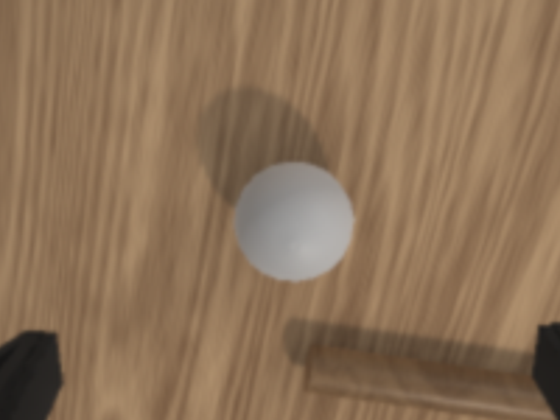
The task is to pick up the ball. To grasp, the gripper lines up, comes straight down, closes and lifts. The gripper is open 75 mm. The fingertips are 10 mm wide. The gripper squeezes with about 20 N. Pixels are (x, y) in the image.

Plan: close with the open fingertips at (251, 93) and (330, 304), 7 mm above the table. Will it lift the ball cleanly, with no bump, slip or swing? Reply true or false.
true
